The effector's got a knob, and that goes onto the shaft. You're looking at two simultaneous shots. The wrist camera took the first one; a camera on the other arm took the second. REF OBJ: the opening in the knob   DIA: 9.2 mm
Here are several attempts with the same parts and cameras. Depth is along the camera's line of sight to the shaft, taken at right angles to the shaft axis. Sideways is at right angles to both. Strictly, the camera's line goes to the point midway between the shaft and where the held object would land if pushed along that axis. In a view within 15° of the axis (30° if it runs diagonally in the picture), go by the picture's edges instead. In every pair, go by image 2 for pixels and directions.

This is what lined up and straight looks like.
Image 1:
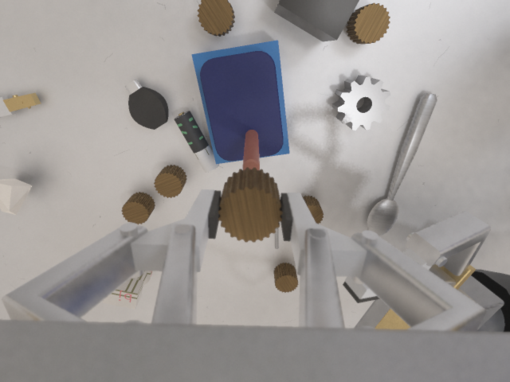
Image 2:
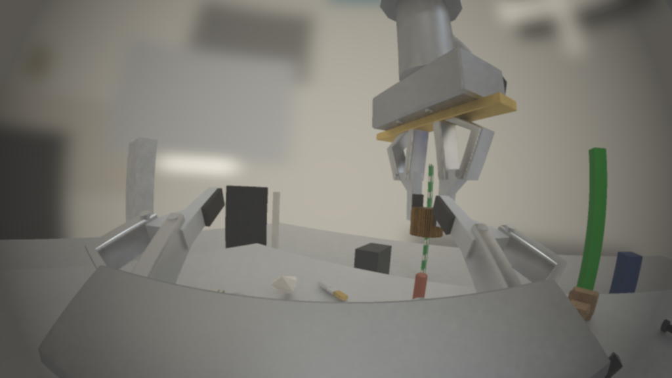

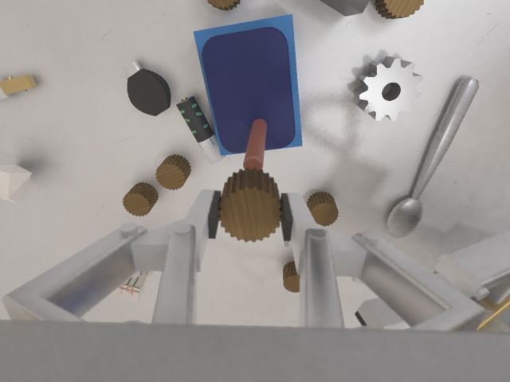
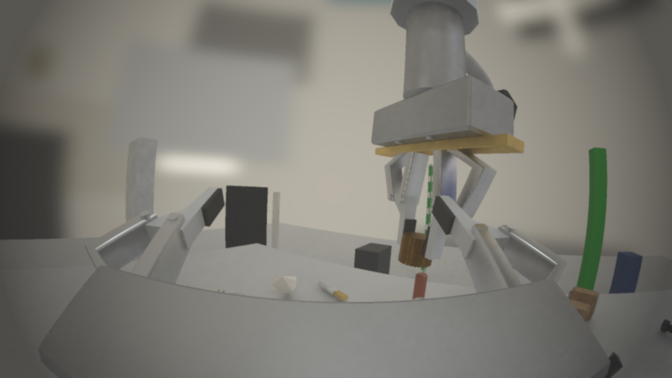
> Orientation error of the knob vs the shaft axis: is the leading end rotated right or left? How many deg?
5 degrees left

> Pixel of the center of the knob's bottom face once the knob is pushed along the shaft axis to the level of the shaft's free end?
(412, 275)

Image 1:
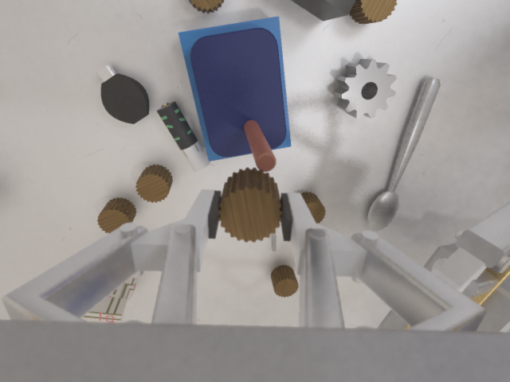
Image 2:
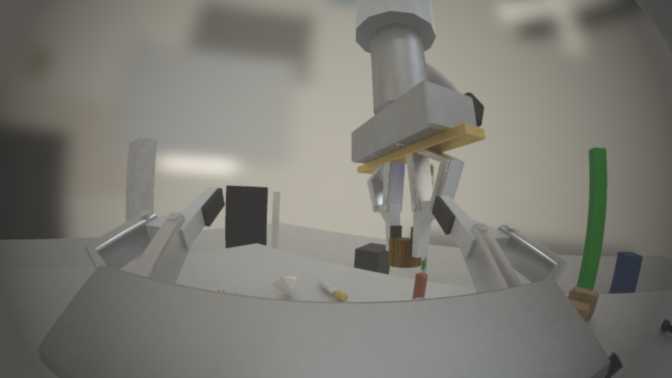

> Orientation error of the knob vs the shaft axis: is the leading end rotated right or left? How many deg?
4 degrees right

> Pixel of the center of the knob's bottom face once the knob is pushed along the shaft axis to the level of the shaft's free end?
(403, 273)
